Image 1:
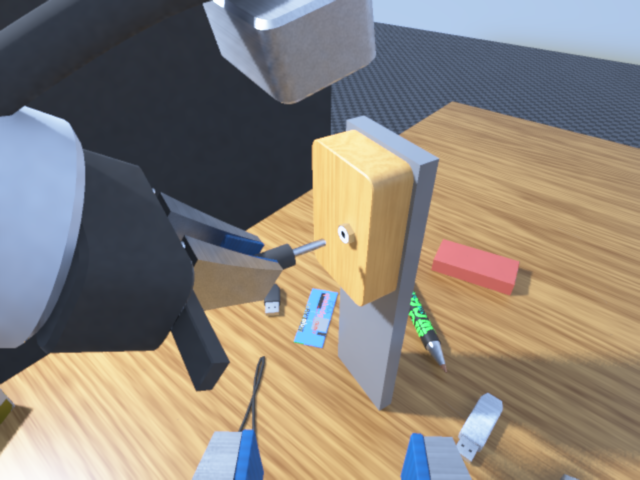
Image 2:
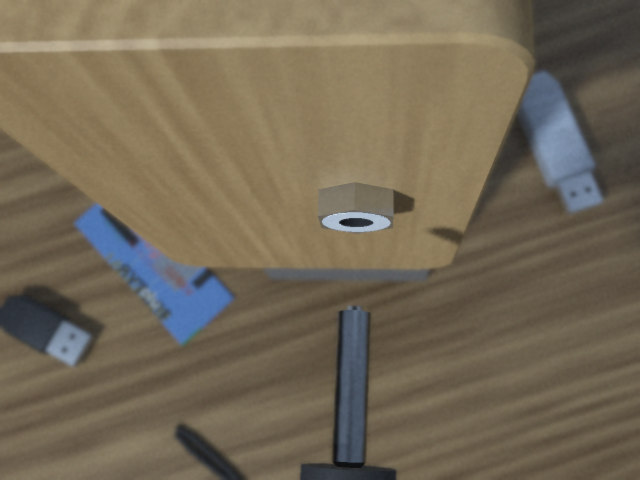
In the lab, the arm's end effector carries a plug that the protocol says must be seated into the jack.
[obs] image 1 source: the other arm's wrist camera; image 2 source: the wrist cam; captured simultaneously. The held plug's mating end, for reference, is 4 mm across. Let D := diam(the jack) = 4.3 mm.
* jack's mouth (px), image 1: (343, 234)
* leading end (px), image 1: (324, 241)
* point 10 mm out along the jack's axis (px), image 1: (325, 241)
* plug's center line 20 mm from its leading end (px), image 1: (286, 256)
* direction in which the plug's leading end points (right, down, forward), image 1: [0.87, -0.32, 0.38]
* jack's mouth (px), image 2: (356, 222)
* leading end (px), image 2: (354, 307)
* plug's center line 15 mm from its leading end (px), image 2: (349, 439)
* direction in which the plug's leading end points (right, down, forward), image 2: [0.05, -0.97, 0.25]
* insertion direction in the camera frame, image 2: [0.03, -0.97, 0.25]
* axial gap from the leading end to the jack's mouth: 11 mm
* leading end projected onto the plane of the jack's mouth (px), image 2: (356, 222)
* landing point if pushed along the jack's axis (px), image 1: (343, 234)
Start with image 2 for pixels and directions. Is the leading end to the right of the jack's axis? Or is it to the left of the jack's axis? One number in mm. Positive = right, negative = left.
0
